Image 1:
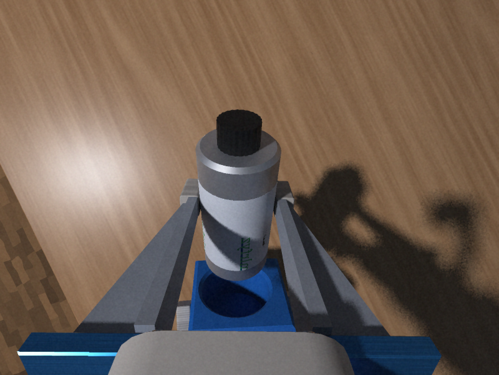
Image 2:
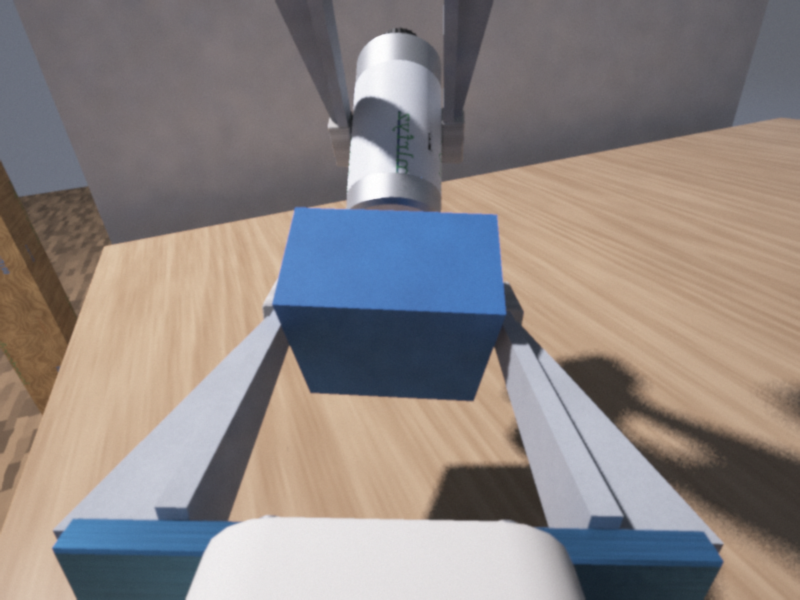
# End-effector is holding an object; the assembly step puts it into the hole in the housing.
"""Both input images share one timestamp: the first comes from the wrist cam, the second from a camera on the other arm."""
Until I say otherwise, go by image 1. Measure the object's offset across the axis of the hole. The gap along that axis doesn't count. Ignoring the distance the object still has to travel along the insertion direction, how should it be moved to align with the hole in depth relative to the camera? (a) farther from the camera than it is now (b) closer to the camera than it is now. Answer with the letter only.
b
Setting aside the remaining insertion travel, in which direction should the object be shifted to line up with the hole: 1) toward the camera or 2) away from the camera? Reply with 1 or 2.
1
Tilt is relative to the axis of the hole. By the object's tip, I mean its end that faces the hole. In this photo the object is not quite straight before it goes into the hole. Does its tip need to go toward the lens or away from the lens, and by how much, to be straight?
Toward the lens, 15°
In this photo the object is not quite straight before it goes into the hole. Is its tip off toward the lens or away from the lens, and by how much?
Away from the lens, 15°
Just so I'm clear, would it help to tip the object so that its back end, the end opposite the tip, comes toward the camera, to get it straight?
No
